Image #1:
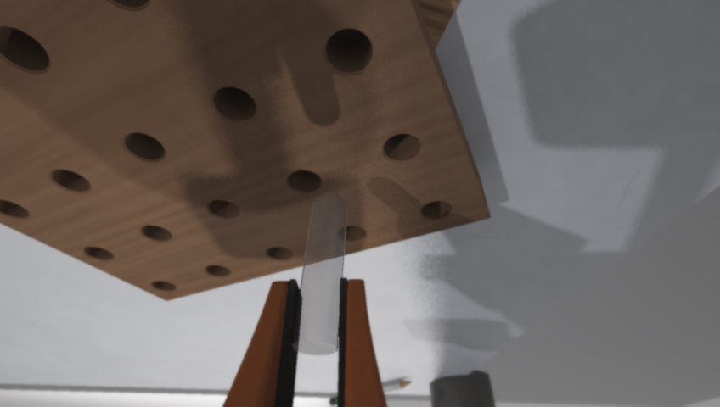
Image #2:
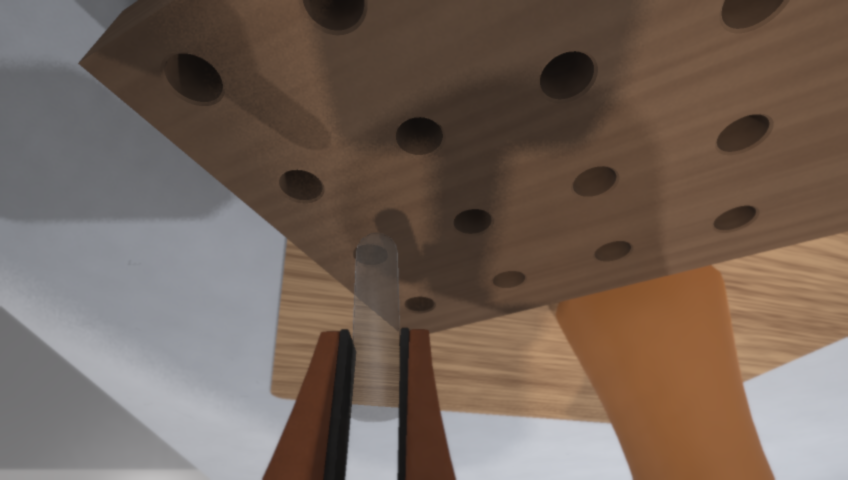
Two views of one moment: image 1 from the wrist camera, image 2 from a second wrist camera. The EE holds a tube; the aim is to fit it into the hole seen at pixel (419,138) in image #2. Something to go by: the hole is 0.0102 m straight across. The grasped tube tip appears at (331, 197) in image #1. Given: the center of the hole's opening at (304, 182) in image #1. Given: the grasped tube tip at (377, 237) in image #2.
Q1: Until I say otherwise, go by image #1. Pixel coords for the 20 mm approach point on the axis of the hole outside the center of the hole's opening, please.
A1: (298, 237)

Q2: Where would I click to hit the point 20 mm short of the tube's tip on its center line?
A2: (323, 267)

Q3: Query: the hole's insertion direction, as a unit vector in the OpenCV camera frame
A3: [0.00, -0.78, 0.62]

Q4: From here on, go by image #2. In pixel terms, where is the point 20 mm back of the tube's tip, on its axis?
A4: (376, 319)

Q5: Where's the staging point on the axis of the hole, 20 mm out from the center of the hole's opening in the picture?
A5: (421, 206)

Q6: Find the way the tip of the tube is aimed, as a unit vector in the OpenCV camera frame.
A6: [-0.06, -0.78, 0.62]

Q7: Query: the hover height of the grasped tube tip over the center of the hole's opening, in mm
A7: 17 mm

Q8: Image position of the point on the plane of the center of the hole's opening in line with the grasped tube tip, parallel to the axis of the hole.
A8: (379, 183)

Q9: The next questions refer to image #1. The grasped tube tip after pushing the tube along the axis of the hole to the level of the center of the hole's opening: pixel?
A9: (333, 151)

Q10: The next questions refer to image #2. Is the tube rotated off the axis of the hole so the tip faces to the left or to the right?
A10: left

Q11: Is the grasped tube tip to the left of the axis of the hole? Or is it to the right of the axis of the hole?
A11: left

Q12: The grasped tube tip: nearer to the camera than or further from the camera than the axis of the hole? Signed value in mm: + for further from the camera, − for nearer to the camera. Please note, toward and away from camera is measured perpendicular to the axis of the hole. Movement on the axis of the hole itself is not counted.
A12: 14

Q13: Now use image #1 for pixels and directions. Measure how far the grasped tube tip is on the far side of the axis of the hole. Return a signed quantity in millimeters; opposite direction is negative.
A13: -15

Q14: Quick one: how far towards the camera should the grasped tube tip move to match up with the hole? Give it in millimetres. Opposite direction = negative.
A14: -15
